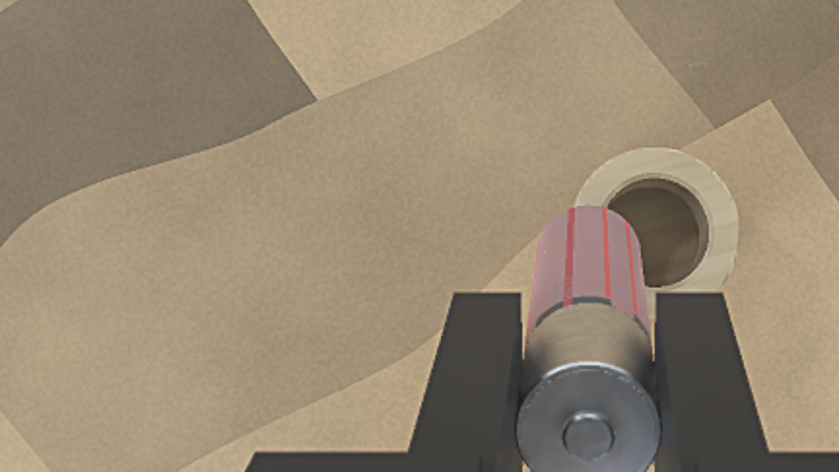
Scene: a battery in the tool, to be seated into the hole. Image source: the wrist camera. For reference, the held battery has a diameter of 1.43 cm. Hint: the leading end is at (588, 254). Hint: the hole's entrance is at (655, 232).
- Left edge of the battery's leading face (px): (536, 254)

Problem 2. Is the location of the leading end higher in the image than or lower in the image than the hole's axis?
Lower

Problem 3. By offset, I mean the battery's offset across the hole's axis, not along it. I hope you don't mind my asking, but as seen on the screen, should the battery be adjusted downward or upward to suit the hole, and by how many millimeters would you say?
Upward, 3.2 mm

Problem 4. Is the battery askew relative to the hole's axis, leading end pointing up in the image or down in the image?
Up

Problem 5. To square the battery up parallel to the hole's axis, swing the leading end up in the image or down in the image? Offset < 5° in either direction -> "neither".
Down
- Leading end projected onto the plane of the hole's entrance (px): (588, 254)

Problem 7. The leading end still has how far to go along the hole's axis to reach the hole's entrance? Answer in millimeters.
Hard to tell when looking along the axis: roughly 0 to 12 mm. A side view would help.
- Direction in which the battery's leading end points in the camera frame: [0.00, -0.23, 0.97]
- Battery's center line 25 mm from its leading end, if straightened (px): (588, 247)
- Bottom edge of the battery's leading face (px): (588, 302)
